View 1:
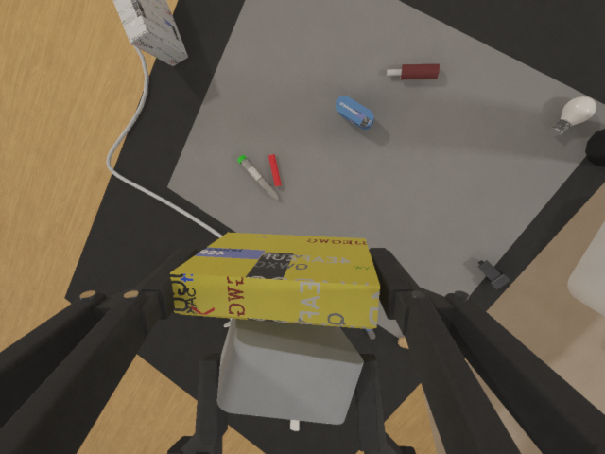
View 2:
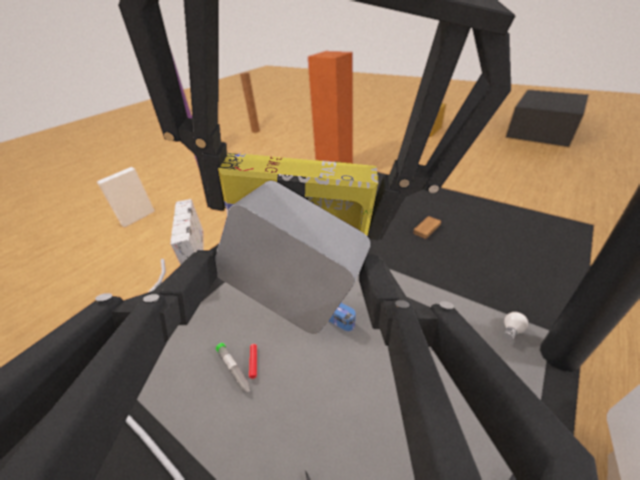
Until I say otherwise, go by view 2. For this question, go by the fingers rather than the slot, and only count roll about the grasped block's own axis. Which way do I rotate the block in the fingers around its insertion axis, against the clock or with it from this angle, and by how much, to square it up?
Against the clock, 21.6°

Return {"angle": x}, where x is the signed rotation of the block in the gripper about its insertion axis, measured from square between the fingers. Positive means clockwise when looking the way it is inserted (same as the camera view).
{"angle": 21.6}

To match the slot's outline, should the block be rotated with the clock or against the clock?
against

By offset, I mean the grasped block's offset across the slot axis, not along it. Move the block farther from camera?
Yes

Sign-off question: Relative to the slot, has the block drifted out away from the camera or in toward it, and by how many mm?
In toward the camera, 8.2 mm

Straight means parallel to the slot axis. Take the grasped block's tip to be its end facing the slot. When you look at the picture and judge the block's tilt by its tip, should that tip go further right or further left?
The tip should go further left.

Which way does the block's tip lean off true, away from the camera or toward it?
Away

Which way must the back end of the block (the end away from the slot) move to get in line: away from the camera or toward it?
Away from the camera

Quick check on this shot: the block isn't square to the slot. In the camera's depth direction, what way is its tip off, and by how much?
Away from the camera, 9.2°
